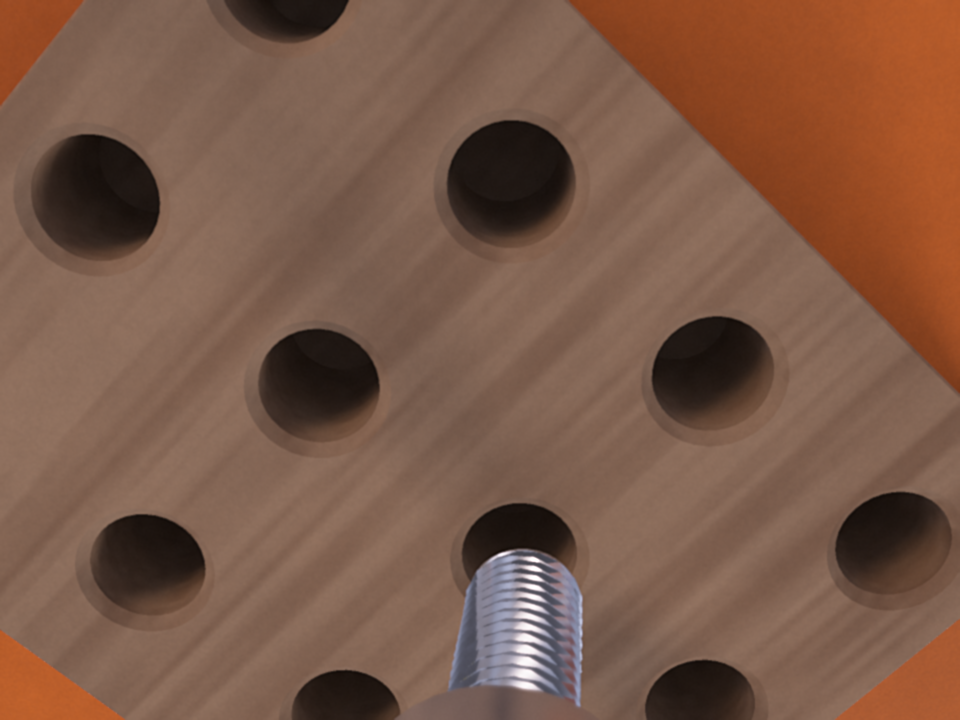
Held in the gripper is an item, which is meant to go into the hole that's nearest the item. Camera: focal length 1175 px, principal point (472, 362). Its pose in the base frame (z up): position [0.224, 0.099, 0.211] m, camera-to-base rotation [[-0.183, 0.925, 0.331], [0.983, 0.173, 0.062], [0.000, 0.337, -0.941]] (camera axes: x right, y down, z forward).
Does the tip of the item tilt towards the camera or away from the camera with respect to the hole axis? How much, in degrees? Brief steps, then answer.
If it were straight, the item would be seen about 31° from end-on
It's seen about 28° from end-on
Its back end leans 31 - 28 = 3° towards the camera, so its tip points away from the camera
Final answer: away, 3 deg

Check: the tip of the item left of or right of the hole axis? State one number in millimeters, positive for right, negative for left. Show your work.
Tip at (524, 598), hole at (519, 560)
Gap along the axis ≈ 10.4 mm
Pushed straight in, it lands at (521, 560)
Its miss has a component of 1.5 px right
Scale that way ≈ 6.86 px/mm
Offset = 1.5 / 6.86 = 0.2 mm
Final answer: 0.2

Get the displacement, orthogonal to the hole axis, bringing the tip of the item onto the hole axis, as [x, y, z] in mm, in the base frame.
[0.0, -0.2, 0.0]

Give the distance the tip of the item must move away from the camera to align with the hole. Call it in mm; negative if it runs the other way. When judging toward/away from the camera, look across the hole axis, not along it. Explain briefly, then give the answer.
Tip at (524, 598), hole at (519, 560)
Gap along the axis ≈ 10.4 mm
Pushed straight in, it lands at (521, 560)
Its miss has a component of 0.5 px away from the camera
Scale that way ≈ 6.06 px/mm
Offset = 0.5 / 6.06 = 0.1 mm
Final answer: -0.1

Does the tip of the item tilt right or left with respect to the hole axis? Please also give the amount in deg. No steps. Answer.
right, 5 deg

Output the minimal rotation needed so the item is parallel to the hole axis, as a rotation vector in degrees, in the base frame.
[-6, 2, 0]

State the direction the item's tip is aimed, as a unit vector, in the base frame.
[0.03, 0.10, -0.99]

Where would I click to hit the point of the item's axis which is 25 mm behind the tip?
(513, 701)

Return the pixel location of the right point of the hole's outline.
(578, 556)

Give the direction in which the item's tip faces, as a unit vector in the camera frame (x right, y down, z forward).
[0.09, -0.29, 0.95]

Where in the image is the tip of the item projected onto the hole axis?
(522, 598)

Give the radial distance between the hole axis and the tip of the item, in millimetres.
0.2 mm
